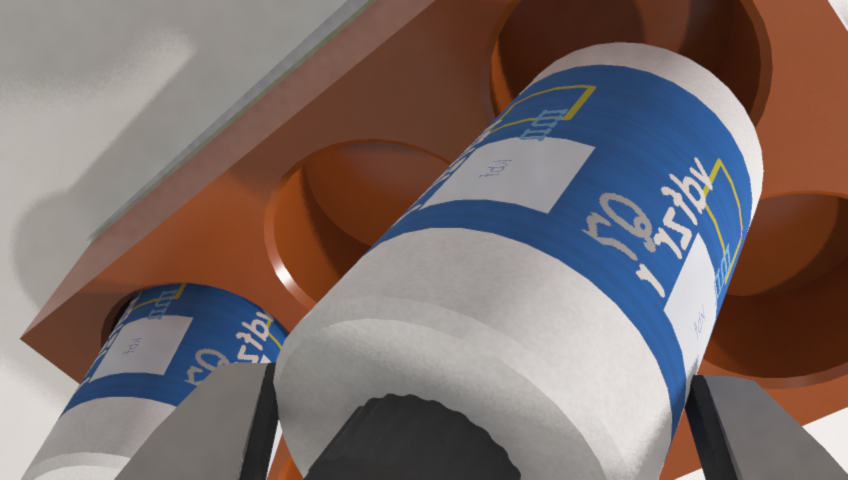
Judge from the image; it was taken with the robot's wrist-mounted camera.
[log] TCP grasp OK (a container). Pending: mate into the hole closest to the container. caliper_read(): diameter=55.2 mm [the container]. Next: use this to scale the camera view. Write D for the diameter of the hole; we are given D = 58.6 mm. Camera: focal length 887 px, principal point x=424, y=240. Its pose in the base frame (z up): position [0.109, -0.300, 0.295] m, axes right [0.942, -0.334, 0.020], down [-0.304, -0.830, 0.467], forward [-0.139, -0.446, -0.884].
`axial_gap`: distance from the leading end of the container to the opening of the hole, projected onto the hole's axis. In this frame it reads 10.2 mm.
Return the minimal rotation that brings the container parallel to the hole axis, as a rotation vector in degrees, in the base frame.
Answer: [7, 18, 3]
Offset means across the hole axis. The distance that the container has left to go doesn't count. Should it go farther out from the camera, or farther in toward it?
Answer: Farther in toward the camera, 13.0 mm.
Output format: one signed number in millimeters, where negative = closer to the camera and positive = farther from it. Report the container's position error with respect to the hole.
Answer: 13.0
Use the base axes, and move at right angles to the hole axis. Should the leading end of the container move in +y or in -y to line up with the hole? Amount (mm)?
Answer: +y, 12.9 mm
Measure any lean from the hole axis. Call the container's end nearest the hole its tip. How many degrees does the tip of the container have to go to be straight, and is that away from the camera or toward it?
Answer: 6°, toward the camera
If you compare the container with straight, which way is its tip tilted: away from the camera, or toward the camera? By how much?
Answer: Away from the camera, 6 degrees
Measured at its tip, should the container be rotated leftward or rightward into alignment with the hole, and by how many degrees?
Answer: Leftward, 19°
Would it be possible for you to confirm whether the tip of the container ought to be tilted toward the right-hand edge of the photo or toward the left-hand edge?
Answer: It ought to be tilted toward the left-hand edge.
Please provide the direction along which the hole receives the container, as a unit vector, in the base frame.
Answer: [0.18, 0.07, -0.98]
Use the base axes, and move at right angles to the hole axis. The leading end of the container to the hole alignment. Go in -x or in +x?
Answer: +x
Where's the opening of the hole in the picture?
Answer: x=622, y=87
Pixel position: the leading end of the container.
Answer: x=630, y=161
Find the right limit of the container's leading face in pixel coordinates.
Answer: x=753, y=160
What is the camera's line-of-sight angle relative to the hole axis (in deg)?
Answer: 25 degrees
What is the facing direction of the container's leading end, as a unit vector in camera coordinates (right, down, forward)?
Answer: [0.45, -0.50, 0.74]
